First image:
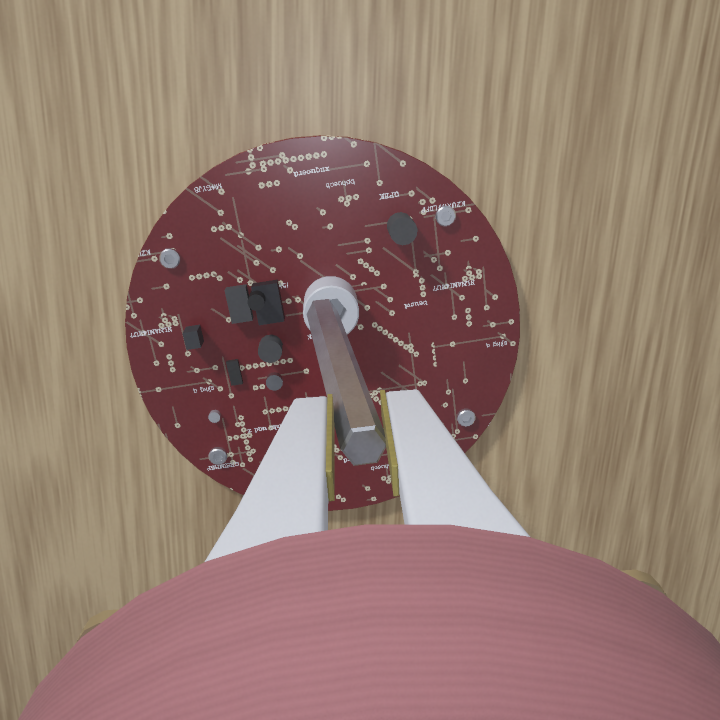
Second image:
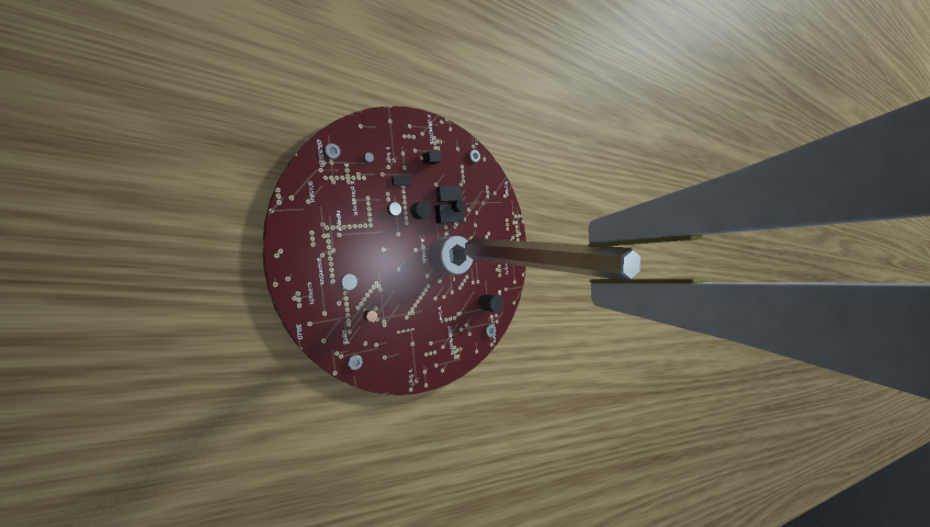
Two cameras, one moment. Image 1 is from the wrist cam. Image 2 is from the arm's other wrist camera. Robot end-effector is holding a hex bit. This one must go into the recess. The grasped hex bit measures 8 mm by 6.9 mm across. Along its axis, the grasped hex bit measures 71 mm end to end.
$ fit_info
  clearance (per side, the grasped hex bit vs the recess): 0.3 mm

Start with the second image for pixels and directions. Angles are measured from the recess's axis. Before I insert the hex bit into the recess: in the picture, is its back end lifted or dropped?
Dropped
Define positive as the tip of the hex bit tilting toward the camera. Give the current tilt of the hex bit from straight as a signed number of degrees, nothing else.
-2
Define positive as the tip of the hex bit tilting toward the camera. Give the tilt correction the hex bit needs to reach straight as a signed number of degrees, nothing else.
2
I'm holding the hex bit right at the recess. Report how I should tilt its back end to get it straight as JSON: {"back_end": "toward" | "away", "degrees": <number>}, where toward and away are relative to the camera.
{"back_end": "away", "degrees": 2}
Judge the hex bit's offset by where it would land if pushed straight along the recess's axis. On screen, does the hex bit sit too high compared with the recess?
Yes
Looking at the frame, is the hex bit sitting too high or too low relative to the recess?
Too high
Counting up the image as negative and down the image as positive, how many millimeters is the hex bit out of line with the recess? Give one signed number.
-2.2 mm
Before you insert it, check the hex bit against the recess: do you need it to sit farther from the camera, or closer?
Closer
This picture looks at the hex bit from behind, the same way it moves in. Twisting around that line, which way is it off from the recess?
Clockwise.
